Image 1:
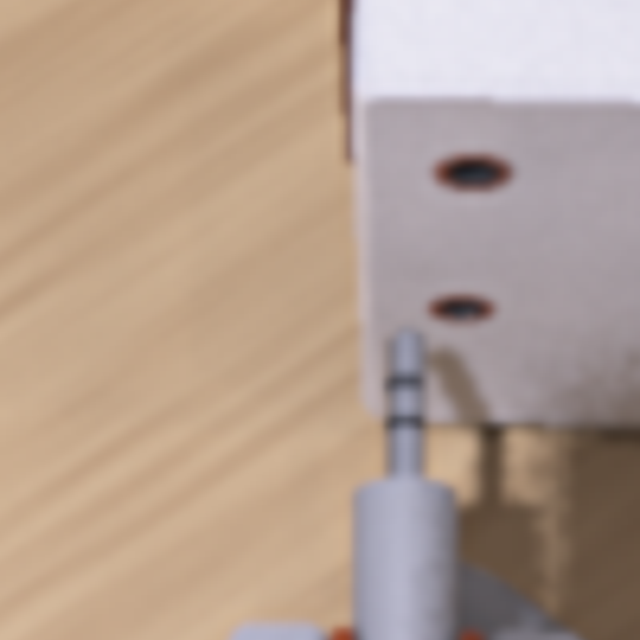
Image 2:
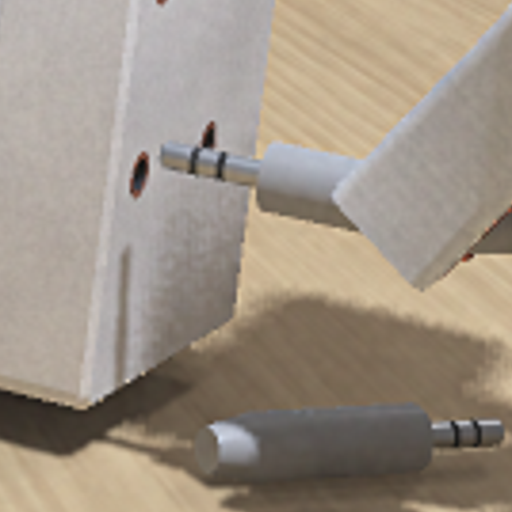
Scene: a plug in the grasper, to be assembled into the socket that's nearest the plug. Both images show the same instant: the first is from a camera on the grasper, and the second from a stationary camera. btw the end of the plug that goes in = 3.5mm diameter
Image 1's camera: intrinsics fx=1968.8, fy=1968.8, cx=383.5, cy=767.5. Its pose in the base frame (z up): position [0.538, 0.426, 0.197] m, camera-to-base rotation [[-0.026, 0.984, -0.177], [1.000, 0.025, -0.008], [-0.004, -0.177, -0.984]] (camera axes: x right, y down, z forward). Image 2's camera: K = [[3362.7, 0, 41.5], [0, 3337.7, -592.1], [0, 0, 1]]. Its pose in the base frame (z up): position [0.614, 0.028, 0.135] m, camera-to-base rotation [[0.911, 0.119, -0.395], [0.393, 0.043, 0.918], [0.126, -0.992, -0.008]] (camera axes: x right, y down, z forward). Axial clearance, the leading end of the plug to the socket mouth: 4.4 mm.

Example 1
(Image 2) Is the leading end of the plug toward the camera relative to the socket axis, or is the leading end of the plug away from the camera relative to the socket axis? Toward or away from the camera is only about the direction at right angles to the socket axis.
Toward

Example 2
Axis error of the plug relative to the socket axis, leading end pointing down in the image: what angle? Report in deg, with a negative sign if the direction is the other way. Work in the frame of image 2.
0

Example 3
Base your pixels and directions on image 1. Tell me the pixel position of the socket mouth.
(461, 308)

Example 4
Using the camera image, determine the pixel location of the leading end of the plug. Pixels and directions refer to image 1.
(406, 335)

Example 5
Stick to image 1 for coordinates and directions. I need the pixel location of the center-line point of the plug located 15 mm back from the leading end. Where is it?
(405, 505)

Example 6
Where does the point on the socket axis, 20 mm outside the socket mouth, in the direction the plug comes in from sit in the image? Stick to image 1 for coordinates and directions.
(456, 530)

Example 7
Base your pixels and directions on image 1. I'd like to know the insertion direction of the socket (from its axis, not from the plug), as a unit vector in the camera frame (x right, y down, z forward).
[0.03, -0.98, 0.18]

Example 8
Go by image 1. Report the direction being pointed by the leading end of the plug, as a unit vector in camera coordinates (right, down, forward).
[0.01, -0.98, 0.18]

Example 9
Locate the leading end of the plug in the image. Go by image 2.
(162, 153)

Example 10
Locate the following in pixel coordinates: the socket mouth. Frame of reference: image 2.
(139, 175)

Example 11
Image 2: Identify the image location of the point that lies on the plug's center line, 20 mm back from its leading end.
(314, 186)

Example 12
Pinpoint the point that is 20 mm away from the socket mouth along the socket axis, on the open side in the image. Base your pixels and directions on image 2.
(287, 208)

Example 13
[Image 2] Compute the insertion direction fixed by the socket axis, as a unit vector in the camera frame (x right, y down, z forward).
[-0.91, -0.12, 0.40]

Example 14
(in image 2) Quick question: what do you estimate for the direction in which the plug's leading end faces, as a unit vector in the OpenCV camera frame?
[-0.92, -0.12, 0.38]

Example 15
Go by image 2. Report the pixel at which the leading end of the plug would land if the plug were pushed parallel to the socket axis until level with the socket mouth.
(130, 146)

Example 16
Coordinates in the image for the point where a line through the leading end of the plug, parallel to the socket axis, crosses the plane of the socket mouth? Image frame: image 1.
(407, 286)

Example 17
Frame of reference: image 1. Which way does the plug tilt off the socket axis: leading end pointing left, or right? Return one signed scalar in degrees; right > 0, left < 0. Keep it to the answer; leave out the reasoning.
-1

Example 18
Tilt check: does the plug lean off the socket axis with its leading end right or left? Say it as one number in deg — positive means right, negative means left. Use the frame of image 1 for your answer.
-1
